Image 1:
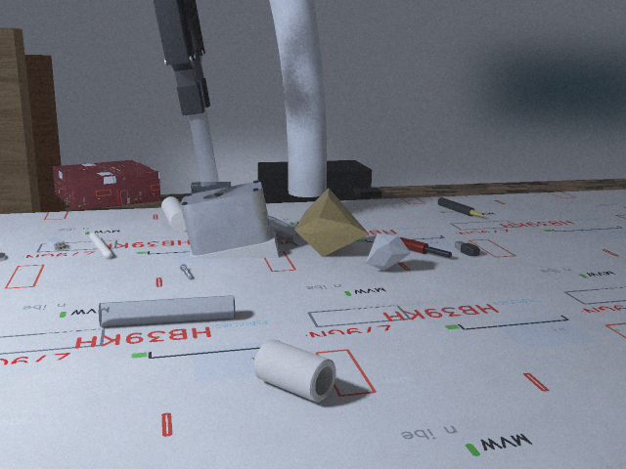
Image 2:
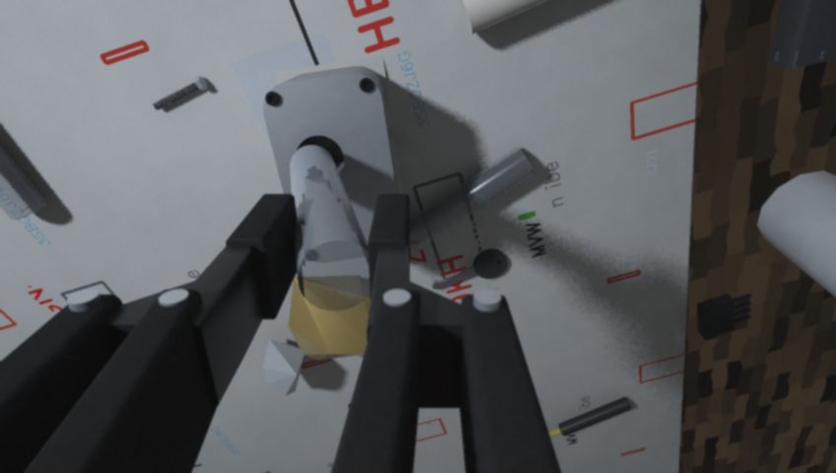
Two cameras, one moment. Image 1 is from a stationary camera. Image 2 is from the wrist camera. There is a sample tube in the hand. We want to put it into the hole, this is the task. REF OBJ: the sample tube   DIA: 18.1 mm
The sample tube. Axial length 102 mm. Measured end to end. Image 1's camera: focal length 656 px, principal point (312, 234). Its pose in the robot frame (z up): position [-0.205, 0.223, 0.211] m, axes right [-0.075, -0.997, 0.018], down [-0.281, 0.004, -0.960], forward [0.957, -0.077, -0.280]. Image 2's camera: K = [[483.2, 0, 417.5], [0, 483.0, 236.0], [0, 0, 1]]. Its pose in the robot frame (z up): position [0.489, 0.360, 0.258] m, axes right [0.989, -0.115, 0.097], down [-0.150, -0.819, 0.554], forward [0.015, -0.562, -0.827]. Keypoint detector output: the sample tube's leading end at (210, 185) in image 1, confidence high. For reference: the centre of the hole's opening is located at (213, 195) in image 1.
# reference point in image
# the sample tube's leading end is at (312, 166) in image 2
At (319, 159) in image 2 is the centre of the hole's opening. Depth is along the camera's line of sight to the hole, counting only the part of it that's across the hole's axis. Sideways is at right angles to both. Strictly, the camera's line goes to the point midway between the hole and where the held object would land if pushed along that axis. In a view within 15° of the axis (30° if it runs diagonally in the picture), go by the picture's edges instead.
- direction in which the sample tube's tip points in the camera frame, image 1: [0.16, 0.98, 0.11]
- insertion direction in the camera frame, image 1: [0.18, 0.94, 0.29]
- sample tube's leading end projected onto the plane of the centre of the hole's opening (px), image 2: (315, 159)
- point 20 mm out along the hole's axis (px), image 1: (209, 176)
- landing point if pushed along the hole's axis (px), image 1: (213, 196)
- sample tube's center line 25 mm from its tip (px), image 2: (316, 182)
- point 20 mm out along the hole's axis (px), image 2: (314, 171)
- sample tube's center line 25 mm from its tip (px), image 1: (206, 160)

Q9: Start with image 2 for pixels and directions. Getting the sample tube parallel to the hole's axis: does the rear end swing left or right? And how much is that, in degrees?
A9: 9° left

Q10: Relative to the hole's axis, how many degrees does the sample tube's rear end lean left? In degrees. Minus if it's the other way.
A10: -9

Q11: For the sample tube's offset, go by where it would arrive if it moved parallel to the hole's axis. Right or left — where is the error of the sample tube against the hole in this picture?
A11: Left

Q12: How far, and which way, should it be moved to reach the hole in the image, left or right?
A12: 1.6 mm right
